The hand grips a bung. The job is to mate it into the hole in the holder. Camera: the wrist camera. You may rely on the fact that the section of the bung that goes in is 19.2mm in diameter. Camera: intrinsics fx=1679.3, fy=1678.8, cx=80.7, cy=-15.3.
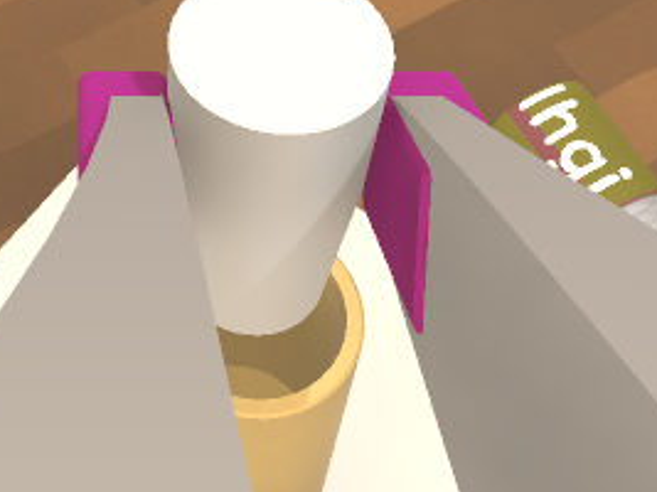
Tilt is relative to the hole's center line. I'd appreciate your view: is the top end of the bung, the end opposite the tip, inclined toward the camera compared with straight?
No
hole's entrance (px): (255, 313)
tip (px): (251, 272)
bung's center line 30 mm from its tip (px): (275, 89)
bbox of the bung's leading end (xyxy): [179, 213, 323, 335]
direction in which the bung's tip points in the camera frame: [0.00, 0.69, 0.73]
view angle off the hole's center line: 26°
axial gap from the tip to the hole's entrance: 9.8 mm
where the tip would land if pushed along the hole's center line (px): (245, 313)
